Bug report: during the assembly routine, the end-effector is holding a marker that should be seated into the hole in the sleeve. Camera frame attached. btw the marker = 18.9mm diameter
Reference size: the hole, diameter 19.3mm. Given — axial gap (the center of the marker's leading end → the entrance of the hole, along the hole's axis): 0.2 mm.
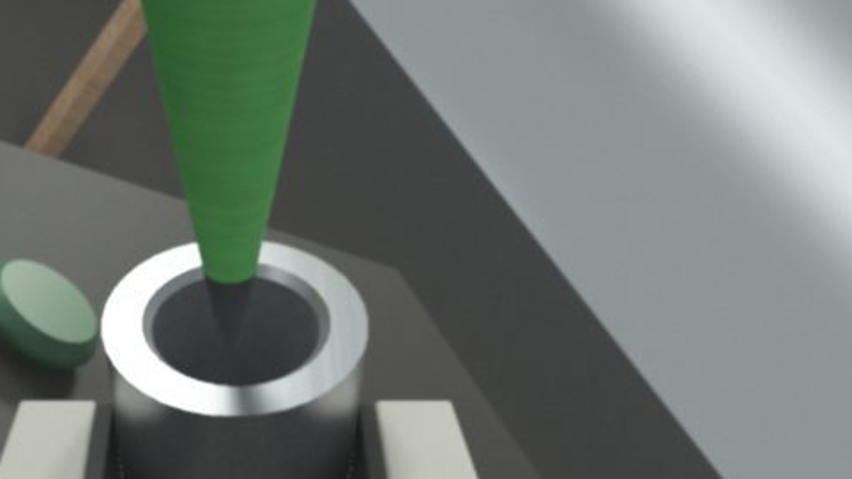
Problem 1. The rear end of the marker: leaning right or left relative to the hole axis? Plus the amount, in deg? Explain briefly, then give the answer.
Leading end at (230, 346)
30 mm back along its center line: (228, 91)
If it were straight, that would be at (228, 91)
The difference has a component of 0.0 px left
At about 11.44 px/mm, that's 0.0 / 11.44 = 0.0 mm
Its rear end leans asin(0.0 / 30) = 0° that way
So: 0°
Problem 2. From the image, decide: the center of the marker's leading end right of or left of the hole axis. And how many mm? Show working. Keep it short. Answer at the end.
Leading end at (230, 346), hole at (235, 319)
Gap along the axis ≈ 0.2 mm
Pushed straight in, it lands at (230, 347)
Its miss has a component of 5.7 px left
Scale that way ≈ 8.94 px/mm
Offset = 5.7 / 8.94 = 0.6 mm
So: left, 0.6 mm
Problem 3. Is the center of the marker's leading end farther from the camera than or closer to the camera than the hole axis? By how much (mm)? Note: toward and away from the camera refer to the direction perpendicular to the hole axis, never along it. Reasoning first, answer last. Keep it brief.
Leading end at (230, 346), hole at (235, 319)
Gap along the axis ≈ 0.2 mm
Pushed straight in, it lands at (230, 347)
Its miss has a component of 27.8 px closer to the camera
Scale that way ≈ 5.99 px/mm
Offset = 27.8 / 5.99 = 4.6 mm
So: closer, 4.6 mm
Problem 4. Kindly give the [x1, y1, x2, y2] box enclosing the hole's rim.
[150, 267, 320, 378]
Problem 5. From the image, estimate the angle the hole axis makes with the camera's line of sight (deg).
49°
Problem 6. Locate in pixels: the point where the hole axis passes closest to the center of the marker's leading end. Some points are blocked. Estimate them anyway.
(235, 318)
